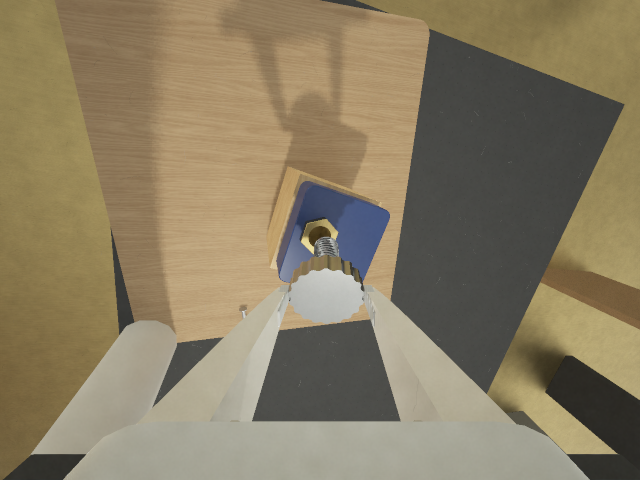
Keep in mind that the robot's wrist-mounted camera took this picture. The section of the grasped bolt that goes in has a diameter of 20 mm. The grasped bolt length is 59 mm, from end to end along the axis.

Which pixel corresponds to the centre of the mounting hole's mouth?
(319, 237)
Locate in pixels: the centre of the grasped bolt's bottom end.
(326, 246)
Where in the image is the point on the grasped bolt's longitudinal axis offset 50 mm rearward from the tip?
(326, 288)
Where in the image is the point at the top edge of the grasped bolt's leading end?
(326, 236)
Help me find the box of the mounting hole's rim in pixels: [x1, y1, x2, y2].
[308, 226, 331, 248]
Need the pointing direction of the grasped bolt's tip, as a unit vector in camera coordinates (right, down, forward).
[0.00, -0.55, 0.83]
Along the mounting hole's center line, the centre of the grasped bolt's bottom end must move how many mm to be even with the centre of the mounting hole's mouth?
23 mm
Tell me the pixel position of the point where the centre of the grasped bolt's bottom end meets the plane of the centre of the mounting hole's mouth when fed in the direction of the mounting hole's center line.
(320, 237)
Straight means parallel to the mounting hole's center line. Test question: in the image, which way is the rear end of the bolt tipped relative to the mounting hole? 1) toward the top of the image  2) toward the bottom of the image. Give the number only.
2
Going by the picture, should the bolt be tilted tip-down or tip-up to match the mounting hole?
tip-down
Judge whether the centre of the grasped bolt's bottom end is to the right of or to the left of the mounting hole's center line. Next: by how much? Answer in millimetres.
0 mm
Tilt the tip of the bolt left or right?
Left
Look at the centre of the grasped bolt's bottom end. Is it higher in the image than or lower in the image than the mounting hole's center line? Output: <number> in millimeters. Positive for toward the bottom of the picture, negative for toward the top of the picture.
0
